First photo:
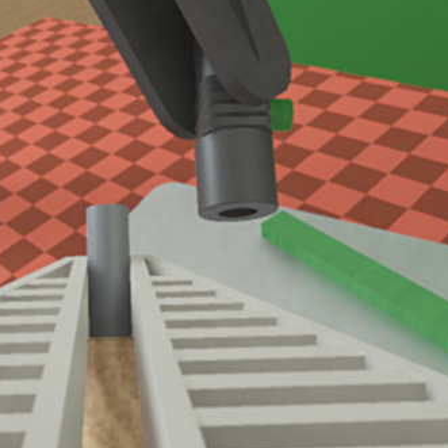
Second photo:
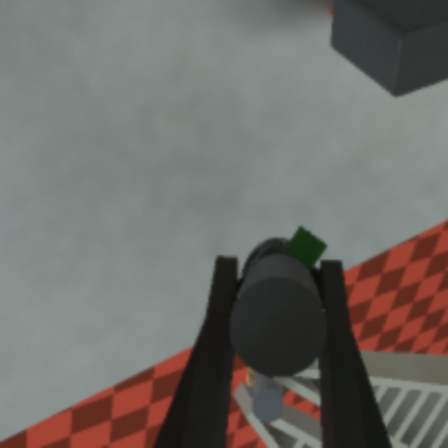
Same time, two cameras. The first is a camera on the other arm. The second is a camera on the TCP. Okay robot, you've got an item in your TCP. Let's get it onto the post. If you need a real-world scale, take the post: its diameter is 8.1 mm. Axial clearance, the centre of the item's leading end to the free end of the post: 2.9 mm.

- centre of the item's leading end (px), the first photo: (237, 212)
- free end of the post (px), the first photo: (107, 209)
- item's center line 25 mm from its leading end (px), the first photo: (230, 108)
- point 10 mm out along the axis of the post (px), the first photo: (106, 160)
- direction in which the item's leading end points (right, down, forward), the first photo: [0.03, 0.98, -0.19]
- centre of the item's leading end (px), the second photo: (279, 272)
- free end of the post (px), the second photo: (267, 406)
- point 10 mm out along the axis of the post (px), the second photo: (266, 420)
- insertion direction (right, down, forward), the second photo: [0.04, 0.11, 0.99]
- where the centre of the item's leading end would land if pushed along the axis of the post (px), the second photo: (279, 271)
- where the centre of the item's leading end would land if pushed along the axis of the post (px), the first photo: (238, 225)
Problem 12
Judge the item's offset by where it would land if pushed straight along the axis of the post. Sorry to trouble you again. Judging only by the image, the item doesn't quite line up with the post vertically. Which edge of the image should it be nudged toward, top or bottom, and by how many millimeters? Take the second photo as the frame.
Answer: Bottom, 33 mm
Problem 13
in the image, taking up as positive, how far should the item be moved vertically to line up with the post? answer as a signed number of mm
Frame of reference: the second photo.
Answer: -33 mm
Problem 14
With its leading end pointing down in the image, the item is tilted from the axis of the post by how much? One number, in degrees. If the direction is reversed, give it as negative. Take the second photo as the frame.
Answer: 0
